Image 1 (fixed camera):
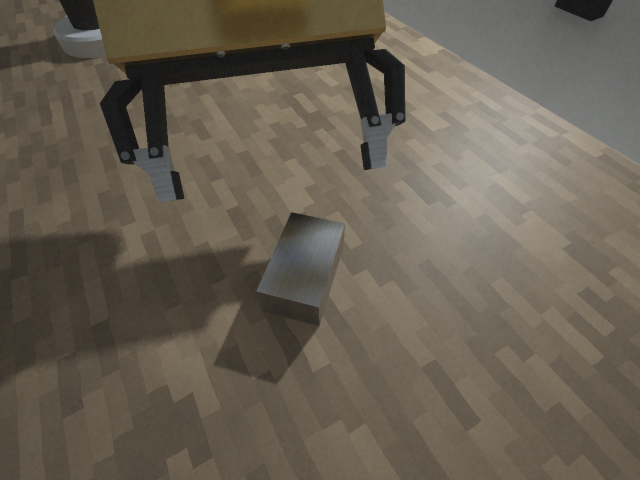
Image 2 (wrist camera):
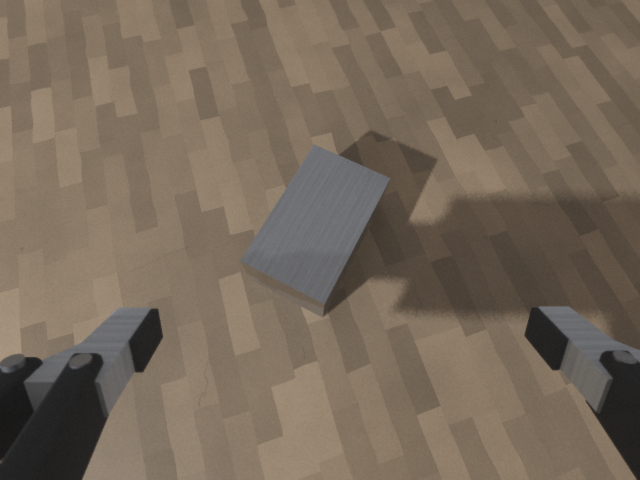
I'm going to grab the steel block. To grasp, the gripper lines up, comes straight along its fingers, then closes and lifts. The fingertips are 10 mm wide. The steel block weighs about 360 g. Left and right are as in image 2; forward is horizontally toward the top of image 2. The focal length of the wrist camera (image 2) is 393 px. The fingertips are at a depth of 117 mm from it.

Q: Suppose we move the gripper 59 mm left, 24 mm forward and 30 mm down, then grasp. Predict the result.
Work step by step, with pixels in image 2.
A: Open fingertips: [45, 274] and [327, 274]
Their height above the table: 10 mm
Way in: a finger hits the steel block at [331, 289].
Answer: A finger hits the steel block on the way in.

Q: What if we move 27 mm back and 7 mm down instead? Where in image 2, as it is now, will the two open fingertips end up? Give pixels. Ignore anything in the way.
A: [154, 422] and [534, 419]

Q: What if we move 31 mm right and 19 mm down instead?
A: [272, 333] and [586, 331]

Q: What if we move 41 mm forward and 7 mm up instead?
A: [173, 188] and [512, 189]
